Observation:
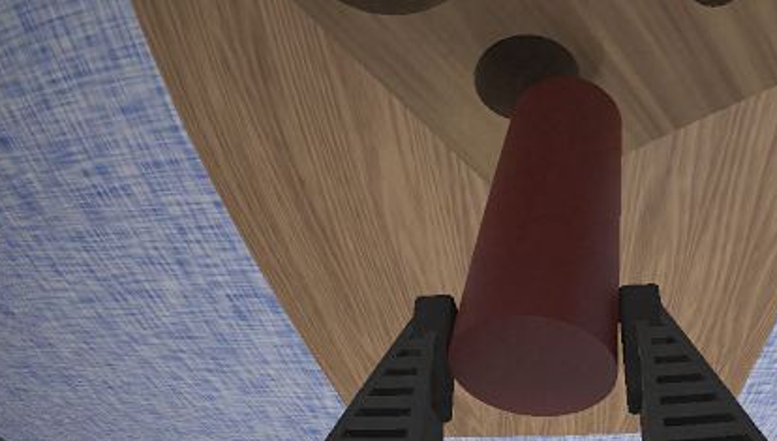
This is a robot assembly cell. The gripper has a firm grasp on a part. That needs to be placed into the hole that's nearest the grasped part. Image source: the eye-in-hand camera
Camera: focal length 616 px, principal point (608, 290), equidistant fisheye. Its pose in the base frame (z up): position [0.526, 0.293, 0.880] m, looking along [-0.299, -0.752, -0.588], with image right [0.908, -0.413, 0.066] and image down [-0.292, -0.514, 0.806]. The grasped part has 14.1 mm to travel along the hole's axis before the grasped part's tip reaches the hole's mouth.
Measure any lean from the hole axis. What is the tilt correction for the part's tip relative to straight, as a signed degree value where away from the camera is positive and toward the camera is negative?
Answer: -7.0°
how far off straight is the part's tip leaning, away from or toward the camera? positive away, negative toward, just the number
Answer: +7.0°
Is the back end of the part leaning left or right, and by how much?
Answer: Left, 5.7°
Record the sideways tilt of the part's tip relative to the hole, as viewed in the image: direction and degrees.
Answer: Right, 5.7°
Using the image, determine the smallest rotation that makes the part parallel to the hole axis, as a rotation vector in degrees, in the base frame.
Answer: [9, 2, 0]
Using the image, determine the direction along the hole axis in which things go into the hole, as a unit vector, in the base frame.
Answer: [0.00, 0.00, -1.00]
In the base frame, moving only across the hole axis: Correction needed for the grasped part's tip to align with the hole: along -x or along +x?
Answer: -x
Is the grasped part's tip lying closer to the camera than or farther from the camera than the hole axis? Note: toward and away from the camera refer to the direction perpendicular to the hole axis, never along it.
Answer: farther
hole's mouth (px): (527, 80)
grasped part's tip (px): (566, 125)
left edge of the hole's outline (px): (473, 80)
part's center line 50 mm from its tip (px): (547, 253)
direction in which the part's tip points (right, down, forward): [0.02, -0.73, 0.69]
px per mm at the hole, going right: 3.6
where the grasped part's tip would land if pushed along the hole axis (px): (565, 95)
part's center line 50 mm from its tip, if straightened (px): (571, 273)
